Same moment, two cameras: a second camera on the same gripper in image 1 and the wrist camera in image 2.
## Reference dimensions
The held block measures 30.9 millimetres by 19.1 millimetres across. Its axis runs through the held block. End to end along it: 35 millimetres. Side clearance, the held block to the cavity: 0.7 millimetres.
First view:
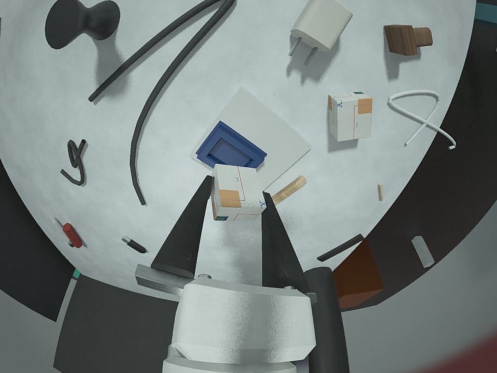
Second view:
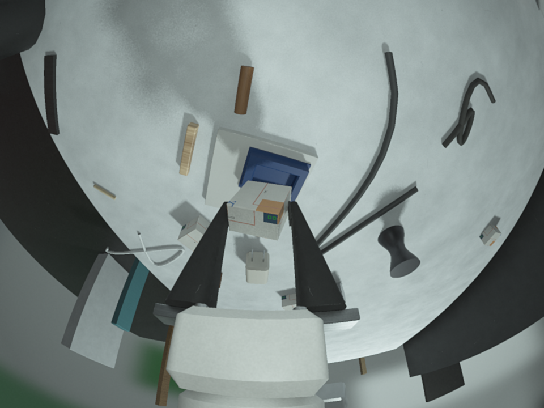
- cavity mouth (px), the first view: (230, 158)
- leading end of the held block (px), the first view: (231, 173)
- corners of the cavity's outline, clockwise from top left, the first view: (221, 139), (253, 161), (238, 176), (207, 156)
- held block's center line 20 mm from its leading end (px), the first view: (236, 196)
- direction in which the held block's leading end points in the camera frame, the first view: [-0.20, -0.81, 0.56]
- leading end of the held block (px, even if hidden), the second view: (269, 195)
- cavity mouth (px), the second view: (273, 181)
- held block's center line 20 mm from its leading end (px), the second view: (260, 210)
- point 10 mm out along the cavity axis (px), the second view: (273, 189)
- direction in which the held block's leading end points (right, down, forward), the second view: [0.27, -0.49, 0.83]
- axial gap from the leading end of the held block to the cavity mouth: 17.9 mm
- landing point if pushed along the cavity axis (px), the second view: (269, 180)
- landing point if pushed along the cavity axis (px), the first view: (233, 160)
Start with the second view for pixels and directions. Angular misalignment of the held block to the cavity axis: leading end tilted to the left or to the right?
right
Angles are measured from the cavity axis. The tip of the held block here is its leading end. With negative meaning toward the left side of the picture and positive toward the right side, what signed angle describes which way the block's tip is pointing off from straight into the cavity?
+16°
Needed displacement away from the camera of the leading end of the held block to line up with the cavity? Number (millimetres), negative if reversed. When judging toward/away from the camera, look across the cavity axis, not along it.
0.9
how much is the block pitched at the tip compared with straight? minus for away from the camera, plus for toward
-10°
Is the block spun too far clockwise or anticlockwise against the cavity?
anticlockwise
